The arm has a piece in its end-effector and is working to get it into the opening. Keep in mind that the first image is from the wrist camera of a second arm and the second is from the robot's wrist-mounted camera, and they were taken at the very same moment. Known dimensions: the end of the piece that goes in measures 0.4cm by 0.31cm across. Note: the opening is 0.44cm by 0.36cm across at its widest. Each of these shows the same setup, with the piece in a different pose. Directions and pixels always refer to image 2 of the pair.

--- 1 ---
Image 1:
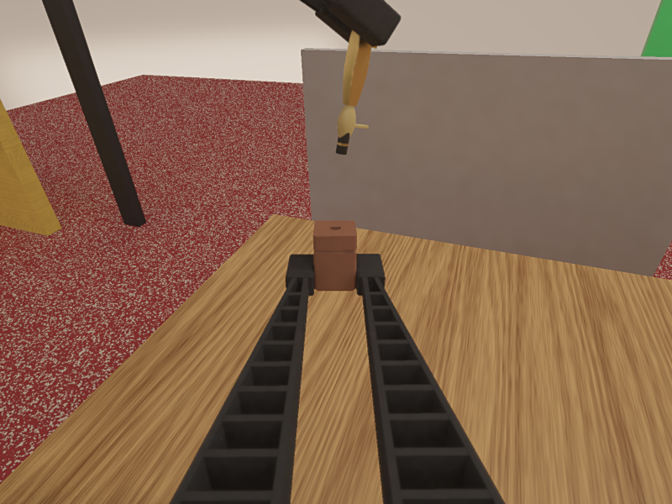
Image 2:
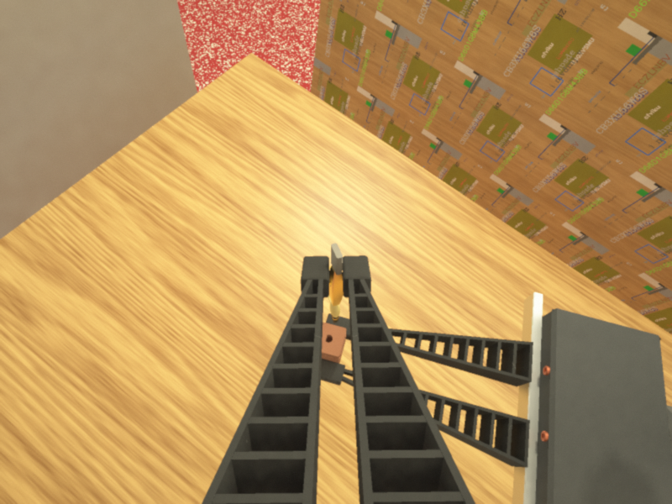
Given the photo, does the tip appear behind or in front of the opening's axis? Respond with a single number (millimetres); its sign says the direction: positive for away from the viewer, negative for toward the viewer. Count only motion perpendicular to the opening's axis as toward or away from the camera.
+1.2

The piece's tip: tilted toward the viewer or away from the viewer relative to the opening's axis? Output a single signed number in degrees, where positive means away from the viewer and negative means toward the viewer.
-10.1

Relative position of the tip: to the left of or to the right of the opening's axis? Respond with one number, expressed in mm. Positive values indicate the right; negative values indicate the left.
+3.5
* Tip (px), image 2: (334, 319)
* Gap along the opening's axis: 28.8 mm

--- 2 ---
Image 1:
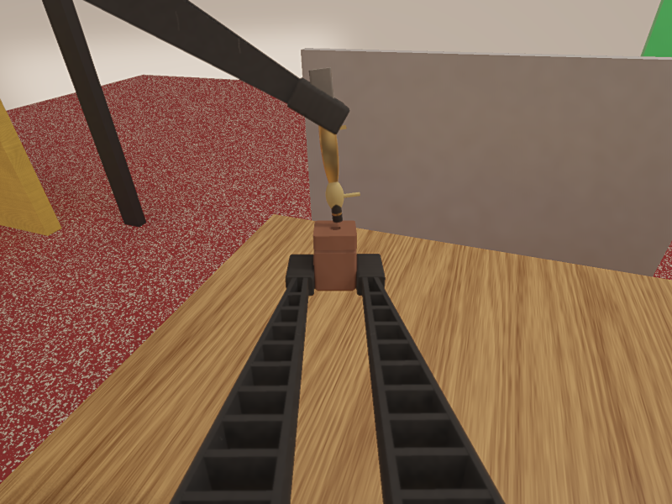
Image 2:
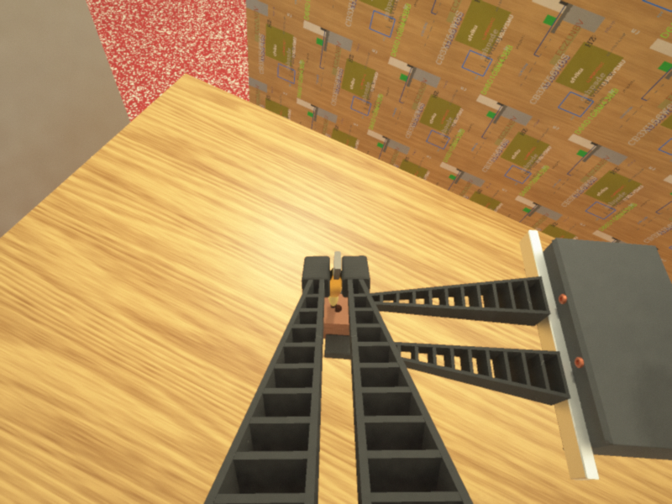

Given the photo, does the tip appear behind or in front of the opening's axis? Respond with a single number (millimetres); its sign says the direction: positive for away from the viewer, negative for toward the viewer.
+1.3

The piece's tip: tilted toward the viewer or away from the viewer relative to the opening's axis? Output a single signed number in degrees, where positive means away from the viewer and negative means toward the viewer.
+6.3

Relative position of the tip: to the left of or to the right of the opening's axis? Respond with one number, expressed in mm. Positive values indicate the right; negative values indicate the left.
-2.5
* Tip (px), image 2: (332, 304)
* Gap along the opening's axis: 2.0 mm

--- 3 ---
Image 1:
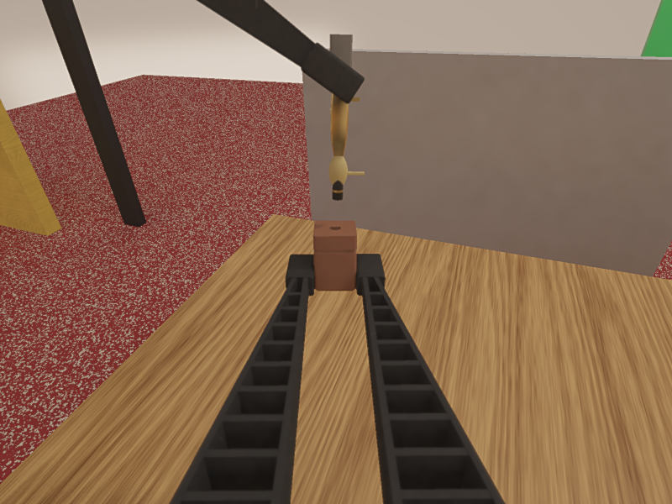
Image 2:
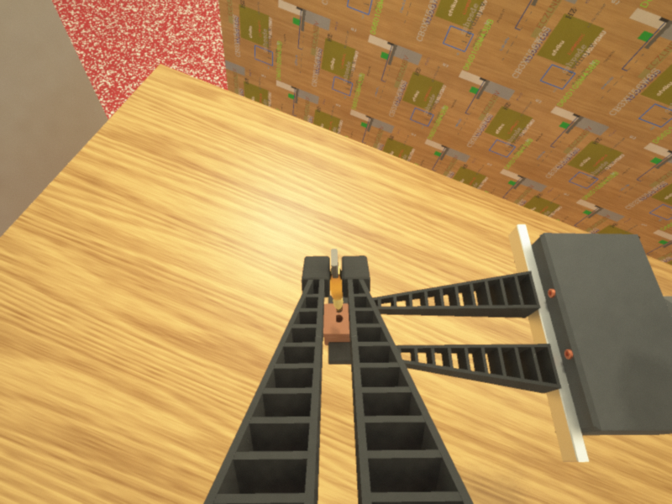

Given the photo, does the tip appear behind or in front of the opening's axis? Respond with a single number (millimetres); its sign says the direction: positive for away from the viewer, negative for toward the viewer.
+1.0

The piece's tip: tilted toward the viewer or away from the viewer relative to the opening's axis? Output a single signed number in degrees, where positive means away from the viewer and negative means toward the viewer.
-1.4

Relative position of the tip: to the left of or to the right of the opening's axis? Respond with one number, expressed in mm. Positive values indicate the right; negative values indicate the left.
0.0
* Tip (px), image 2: (338, 309)
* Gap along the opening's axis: 11.5 mm

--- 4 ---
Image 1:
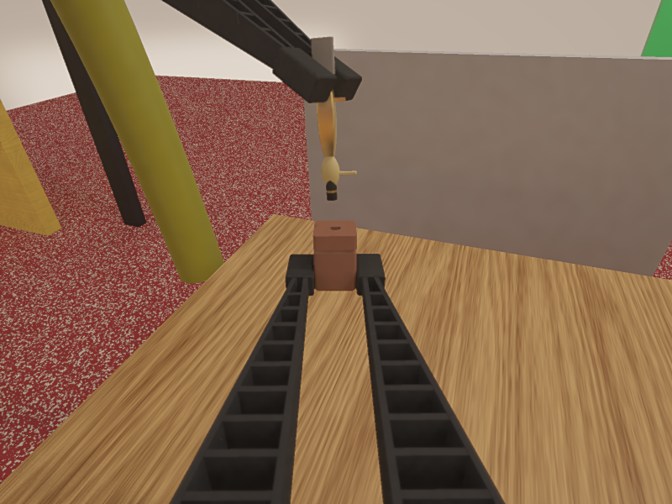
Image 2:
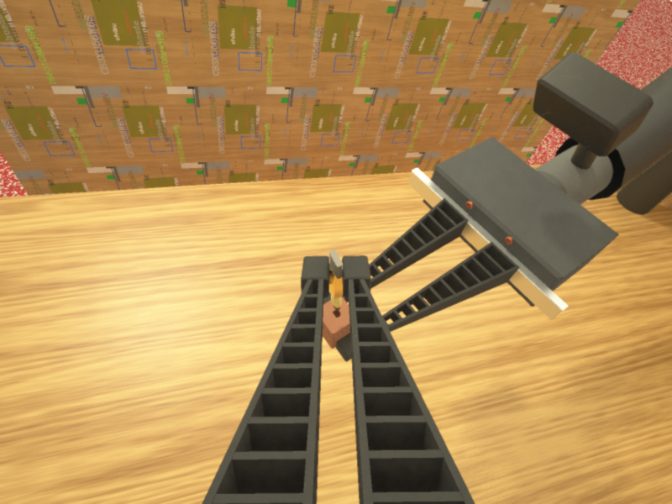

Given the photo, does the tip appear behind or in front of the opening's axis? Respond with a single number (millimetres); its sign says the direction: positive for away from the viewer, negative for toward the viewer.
-1.5

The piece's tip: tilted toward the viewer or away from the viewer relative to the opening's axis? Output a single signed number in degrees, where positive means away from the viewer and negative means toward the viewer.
+5.0

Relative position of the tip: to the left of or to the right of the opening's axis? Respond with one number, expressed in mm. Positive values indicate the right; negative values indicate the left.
-0.3
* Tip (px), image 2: (336, 307)
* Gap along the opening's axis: 11.0 mm

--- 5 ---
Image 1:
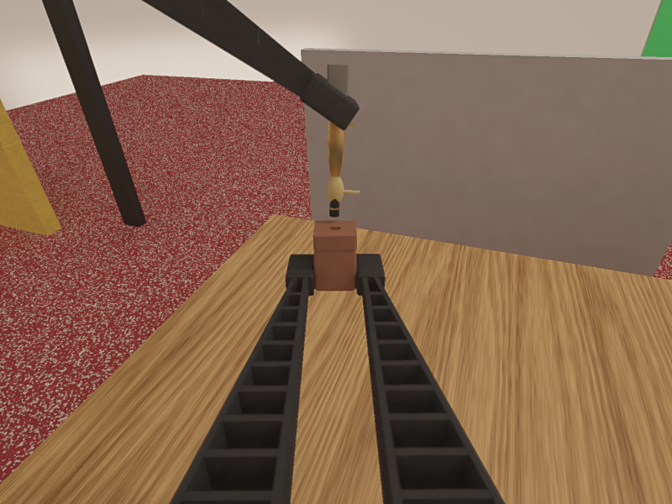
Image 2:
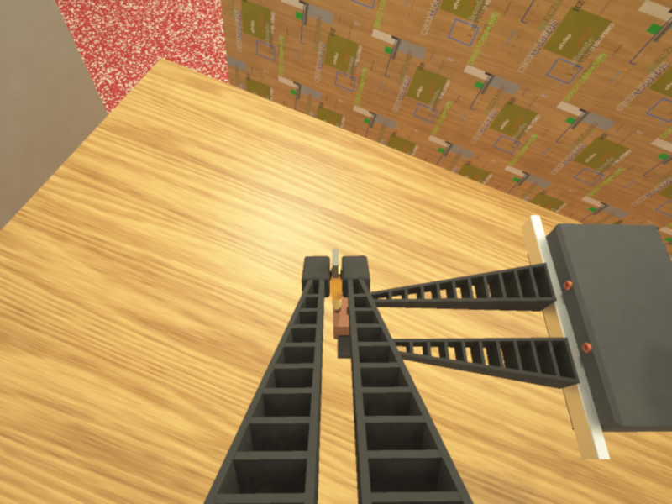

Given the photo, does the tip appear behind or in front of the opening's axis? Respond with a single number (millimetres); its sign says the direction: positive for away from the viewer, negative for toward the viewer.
-0.6

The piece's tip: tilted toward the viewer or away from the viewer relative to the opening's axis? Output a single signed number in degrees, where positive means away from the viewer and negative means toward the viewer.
-1.7

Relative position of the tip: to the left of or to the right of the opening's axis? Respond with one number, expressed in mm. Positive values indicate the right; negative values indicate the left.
-6.1
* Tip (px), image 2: (336, 309)
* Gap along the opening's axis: 2.8 mm
